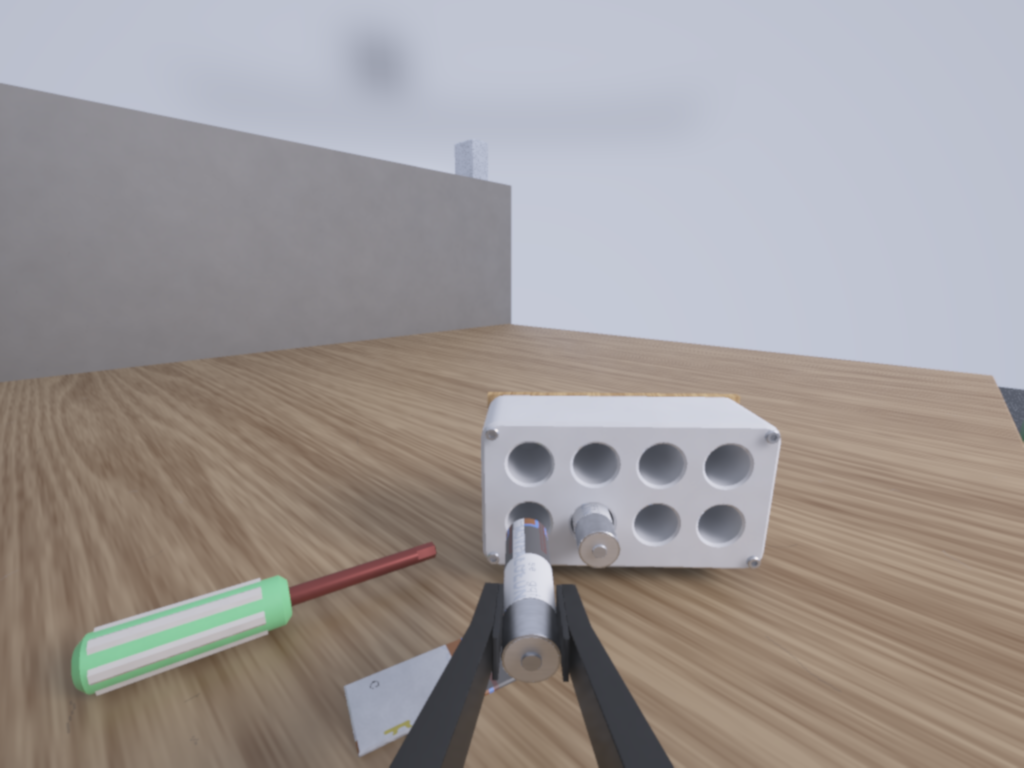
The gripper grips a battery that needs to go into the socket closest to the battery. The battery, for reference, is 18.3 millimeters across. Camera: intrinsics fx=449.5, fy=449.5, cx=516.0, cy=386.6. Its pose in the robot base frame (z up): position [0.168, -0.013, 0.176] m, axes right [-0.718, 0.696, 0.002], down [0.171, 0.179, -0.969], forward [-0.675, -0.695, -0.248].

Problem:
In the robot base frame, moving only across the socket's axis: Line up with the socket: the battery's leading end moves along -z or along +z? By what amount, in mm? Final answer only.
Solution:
-z, 4.5 mm
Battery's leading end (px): [526, 536]
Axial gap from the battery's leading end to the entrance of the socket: 18.6 mm
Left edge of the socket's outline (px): [507, 522]
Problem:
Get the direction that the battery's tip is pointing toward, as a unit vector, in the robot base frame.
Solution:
[-0.70, -0.72, 0.00]
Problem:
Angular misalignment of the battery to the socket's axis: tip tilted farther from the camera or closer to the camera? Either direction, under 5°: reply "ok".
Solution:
ok
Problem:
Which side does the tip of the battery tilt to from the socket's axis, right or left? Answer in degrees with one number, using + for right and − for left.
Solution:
-1
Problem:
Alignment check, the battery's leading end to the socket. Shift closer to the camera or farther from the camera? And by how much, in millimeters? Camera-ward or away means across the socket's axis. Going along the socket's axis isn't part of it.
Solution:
Farther, 4.5 mm
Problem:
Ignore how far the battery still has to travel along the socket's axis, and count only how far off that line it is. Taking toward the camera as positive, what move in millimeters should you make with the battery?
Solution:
-4.5 mm
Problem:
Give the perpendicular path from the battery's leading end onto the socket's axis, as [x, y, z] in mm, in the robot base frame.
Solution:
[-0.8, 0.8, -4.5]
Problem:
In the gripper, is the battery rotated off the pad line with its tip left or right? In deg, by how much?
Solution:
Left, 1°
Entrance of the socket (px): [529, 522]
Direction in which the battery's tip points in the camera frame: [0.00, -0.25, 0.97]
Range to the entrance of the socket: 22.7 cm
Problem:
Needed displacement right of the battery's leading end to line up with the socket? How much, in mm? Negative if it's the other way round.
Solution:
1.1
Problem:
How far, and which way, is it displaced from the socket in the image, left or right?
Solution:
1.1 mm left
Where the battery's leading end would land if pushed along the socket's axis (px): [526, 514]
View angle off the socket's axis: 31°
